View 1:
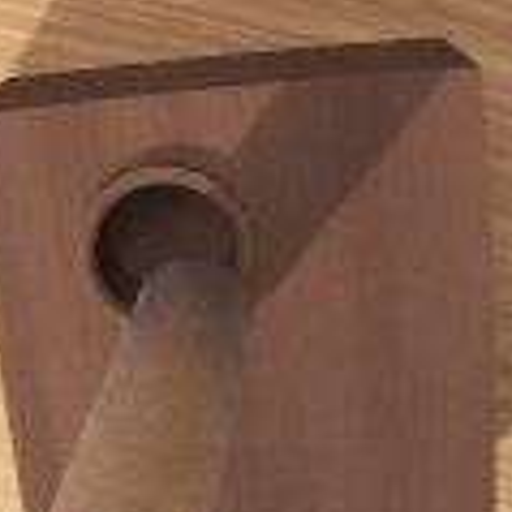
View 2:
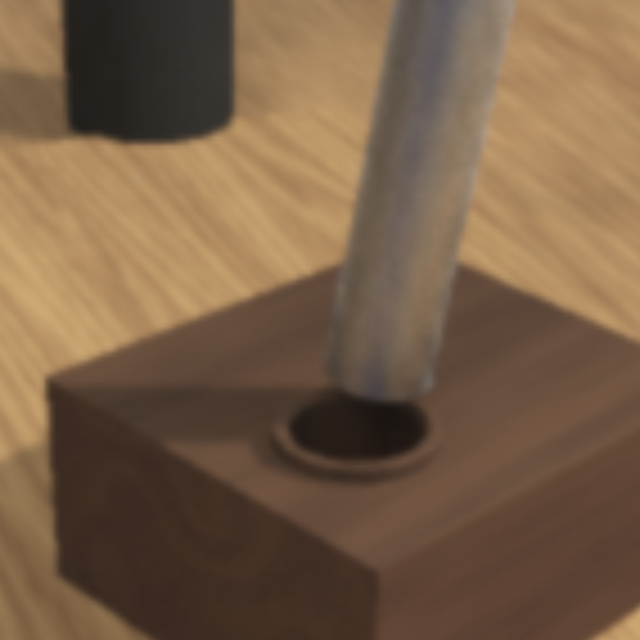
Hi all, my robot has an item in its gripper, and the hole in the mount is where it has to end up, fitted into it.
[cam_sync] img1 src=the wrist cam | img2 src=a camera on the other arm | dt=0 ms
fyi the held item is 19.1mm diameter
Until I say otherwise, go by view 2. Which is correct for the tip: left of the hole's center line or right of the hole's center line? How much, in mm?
right, 3 mm
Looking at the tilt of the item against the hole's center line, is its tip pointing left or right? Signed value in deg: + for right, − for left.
-9
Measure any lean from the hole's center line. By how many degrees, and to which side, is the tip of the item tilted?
9° to the left
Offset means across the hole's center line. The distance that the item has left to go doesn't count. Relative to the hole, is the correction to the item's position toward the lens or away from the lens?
Toward the lens
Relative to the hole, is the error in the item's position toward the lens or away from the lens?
Away from the lens
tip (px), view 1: (195, 312)
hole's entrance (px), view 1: (165, 253)
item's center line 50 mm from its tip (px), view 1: (144, 476)
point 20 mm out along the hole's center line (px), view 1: (157, 290)
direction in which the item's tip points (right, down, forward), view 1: [0.15, -0.45, 0.88]
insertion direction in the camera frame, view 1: [0.06, -0.34, 0.94]
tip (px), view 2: (376, 373)
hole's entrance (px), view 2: (356, 424)
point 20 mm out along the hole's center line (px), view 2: (359, 321)
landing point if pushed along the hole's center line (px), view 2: (375, 398)
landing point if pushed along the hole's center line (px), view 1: (196, 303)
